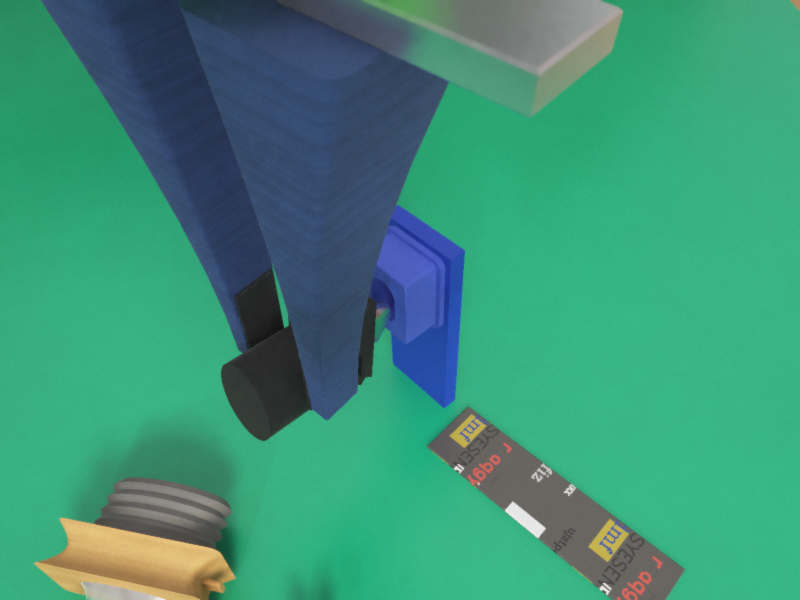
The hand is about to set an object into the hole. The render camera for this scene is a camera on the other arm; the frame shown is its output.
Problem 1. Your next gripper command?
Swing the object's rear end 8 deg further from the camera, pivoting on its tip. Move the object 3.5 mm toward the top of the picture and 8.2 mm further from the camera. Then push it straight in.
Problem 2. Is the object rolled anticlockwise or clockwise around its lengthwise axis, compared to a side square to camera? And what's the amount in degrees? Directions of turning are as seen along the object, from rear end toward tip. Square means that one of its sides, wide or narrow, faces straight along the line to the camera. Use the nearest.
35 deg anticlockwise
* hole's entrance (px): [383, 299]
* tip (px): [386, 310]
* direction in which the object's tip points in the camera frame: [0.70, -0.45, 0.56]
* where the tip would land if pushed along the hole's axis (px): [397, 302]
